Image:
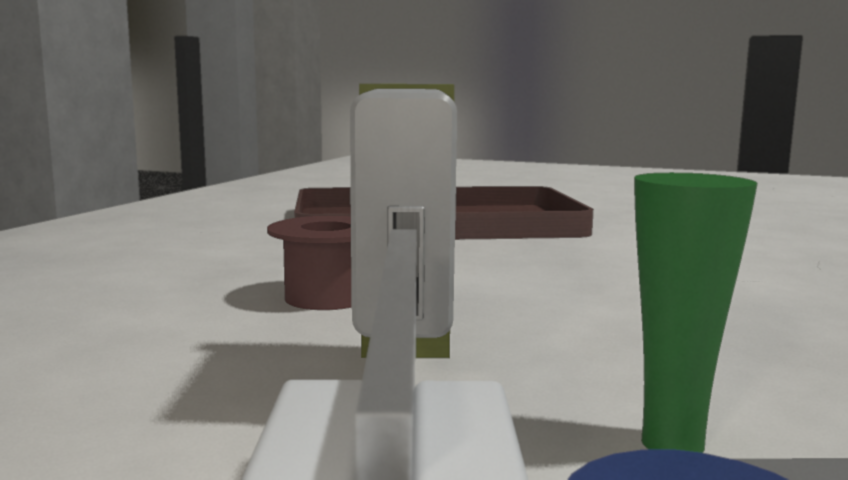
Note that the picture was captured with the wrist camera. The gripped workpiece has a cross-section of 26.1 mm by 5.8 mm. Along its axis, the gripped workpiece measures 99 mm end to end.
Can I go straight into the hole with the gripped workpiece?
Yes. It's lined up and straight, so push it straight in.
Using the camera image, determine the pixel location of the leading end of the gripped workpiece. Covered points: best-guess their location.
[403, 284]
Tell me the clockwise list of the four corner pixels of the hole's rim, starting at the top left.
[392, 211], [419, 211], [418, 315], [392, 315]
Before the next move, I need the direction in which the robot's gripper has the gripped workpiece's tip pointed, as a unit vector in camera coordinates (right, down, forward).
[-0.01, -0.21, 0.98]
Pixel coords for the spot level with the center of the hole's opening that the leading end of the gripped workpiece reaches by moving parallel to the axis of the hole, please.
[404, 265]
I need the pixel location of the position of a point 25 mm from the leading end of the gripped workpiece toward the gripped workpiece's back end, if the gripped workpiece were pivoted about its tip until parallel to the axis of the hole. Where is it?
[401, 317]
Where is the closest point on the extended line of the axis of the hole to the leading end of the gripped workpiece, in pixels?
[404, 283]
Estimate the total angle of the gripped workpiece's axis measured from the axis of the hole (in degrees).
0
